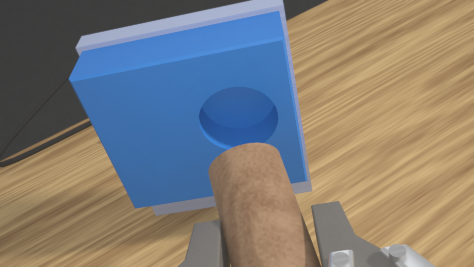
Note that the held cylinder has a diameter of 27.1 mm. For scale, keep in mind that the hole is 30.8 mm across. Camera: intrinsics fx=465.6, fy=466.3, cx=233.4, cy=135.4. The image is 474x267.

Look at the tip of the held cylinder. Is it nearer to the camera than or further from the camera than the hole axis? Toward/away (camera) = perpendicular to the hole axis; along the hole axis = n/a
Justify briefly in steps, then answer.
Leading end at (244, 165), hole at (238, 120)
Gap along the axis ≈ 18.6 mm
Pushed straight in, it lands at (243, 134)
Its miss has a component of 13.9 px further from the camera
Scale that way ≈ 2.02 px/mm
Offset = 13.9 / 2.02 = 6.9 mm
Answer: Further
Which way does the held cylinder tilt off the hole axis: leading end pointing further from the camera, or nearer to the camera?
Nearer
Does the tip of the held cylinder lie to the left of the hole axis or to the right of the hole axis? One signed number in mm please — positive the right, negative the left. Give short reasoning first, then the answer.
Leading end at (244, 165), hole at (238, 120)
Gap along the axis ≈ 18.6 mm
Pushed straight in, it lands at (243, 134)
Its miss has a component of 4.2 px to the right
Scale that way ≈ 2.55 px/mm
Offset = 4.2 / 2.55 = 1.6 mm
Answer: +1.6
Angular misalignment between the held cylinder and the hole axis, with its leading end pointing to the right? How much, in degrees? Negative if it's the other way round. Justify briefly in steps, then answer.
Leading end at (244, 165)
30 mm back along its center line: (267, 240)
If it were straight, that would be at (247, 230)
The difference has a component of 20.0 px to the right
At about 3.12 px/mm, that's 20.0 / 3.12 = 6.4 mm
Its tail end leans asin(6.4 / 30) = 12° that way, so its leading end points to the left
Answer: -12
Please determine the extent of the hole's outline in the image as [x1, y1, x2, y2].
[199, 86, 278, 150]
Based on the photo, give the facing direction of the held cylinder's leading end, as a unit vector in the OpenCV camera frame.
[-0.23, -0.77, 0.59]
